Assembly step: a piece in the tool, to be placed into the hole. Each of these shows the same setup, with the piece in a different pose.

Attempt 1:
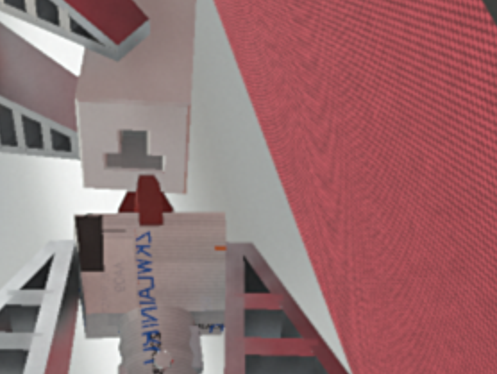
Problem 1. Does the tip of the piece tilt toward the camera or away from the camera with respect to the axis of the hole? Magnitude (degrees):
away, 1°
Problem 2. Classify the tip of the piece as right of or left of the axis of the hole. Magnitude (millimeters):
right, 3 mm
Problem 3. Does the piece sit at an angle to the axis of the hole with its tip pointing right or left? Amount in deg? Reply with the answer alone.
left, 8°
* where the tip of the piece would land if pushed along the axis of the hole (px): x=151, y=121

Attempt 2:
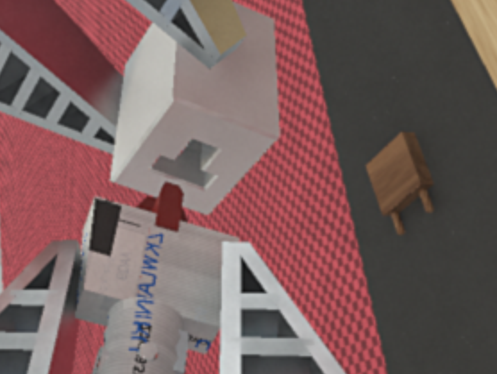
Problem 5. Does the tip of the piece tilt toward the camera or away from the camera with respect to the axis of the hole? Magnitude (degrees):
away, 7°
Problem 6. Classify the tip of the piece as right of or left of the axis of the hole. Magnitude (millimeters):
left, 5 mm
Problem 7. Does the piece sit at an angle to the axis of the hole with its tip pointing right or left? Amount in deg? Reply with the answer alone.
right, 4°
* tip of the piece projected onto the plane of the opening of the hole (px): x=169, y=155

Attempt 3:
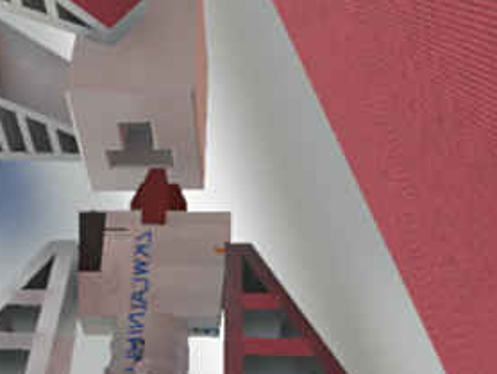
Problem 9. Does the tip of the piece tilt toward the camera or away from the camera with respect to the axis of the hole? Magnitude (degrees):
toward, 6°
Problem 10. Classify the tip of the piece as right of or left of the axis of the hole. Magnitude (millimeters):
right, 5 mm
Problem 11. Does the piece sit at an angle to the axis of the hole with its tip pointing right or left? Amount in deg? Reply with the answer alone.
left, 1°
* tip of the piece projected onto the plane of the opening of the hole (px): x=160, y=160

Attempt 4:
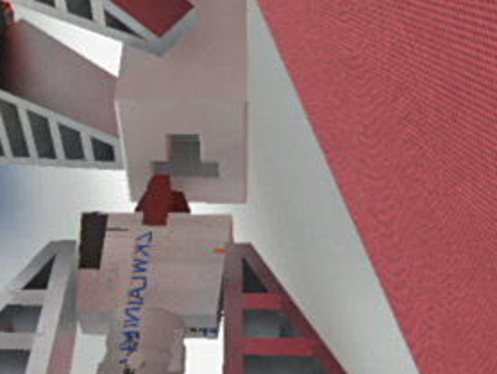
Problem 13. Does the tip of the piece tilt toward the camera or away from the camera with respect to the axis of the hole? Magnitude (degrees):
0°
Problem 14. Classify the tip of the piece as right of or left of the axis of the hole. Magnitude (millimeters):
left, 4 mm
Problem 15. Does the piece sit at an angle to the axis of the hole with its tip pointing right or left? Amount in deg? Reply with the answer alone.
right, 2°
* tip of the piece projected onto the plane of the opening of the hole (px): x=163, y=179

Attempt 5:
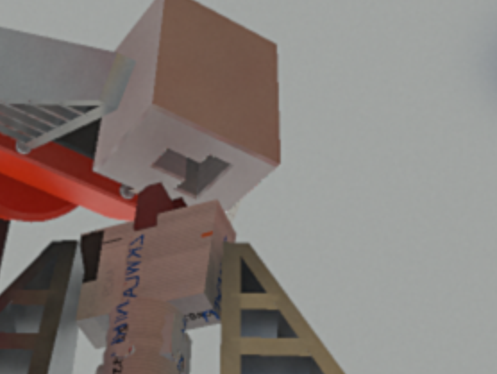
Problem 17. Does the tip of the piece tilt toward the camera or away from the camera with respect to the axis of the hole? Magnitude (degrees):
away, 7°
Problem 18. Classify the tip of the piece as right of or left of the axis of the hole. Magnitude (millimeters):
left, 5 mm
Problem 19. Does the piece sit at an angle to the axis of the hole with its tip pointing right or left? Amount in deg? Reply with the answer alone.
right, 1°
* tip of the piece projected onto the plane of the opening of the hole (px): x=164, y=170

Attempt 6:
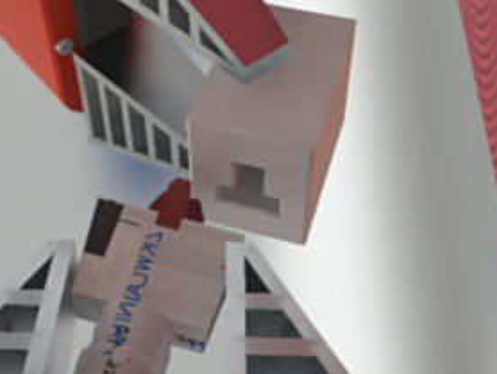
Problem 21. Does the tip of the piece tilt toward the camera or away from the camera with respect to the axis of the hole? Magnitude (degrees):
away, 3°
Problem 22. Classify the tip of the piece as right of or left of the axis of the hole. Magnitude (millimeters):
left, 12 mm
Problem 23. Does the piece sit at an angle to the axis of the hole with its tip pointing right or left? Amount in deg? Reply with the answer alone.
left, 4°
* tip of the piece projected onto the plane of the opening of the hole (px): x=188, y=178

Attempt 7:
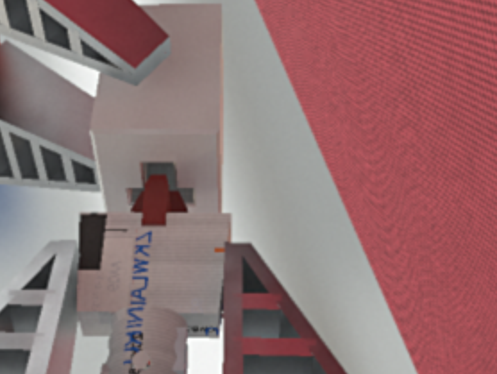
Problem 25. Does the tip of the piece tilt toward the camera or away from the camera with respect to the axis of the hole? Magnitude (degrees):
0°
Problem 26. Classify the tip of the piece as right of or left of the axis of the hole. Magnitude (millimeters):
0 mm
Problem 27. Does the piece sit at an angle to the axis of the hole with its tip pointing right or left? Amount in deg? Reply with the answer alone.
0°
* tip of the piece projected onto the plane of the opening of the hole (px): x=160, y=184

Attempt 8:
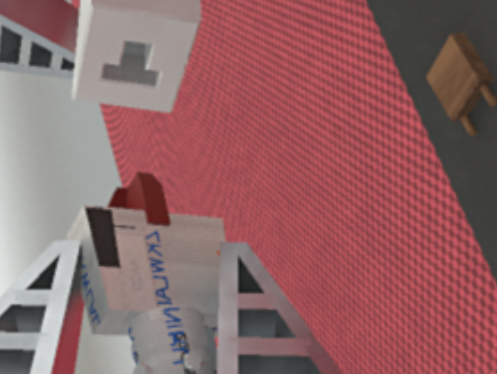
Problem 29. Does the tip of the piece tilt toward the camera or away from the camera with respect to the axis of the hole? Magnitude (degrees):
toward, 1°
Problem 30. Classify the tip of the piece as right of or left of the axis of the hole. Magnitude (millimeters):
right, 1 mm
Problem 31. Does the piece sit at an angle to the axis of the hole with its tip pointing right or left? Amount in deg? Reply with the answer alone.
left, 10°
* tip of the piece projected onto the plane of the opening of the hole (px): x=138, y=59
